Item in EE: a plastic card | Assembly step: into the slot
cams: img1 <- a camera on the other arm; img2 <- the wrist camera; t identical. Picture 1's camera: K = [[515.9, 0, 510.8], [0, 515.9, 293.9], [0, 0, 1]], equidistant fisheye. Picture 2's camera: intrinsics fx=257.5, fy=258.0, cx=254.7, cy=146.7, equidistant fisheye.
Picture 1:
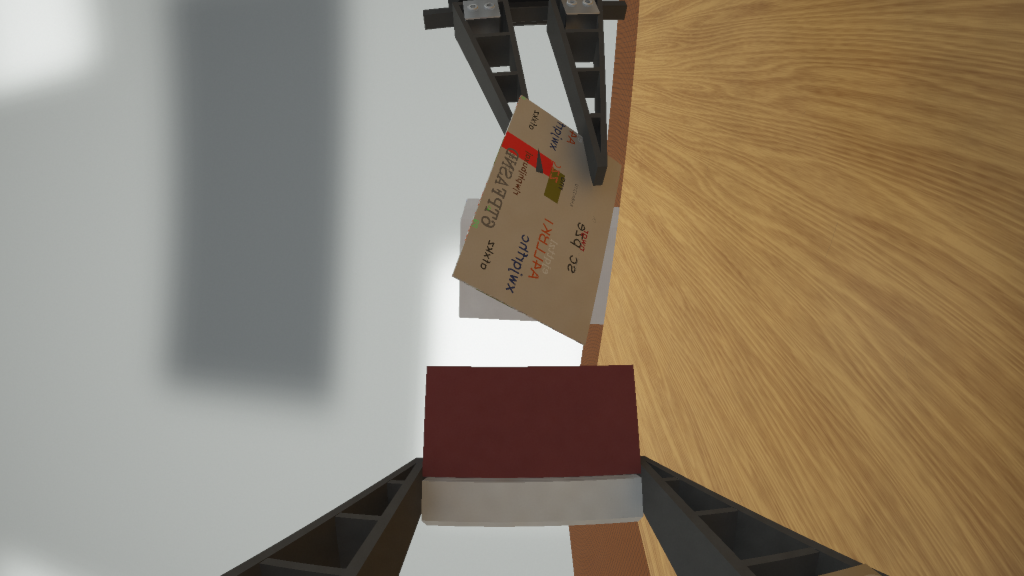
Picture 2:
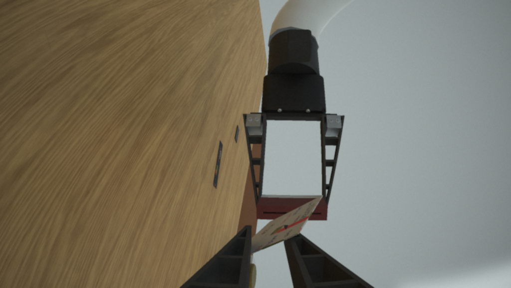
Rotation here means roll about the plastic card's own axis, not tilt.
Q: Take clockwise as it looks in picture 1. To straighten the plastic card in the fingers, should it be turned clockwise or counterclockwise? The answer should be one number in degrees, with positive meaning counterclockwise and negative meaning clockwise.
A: 31.9
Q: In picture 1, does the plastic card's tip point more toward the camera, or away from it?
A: Toward
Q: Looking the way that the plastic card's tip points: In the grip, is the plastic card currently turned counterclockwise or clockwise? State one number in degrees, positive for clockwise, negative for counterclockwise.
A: -31.9
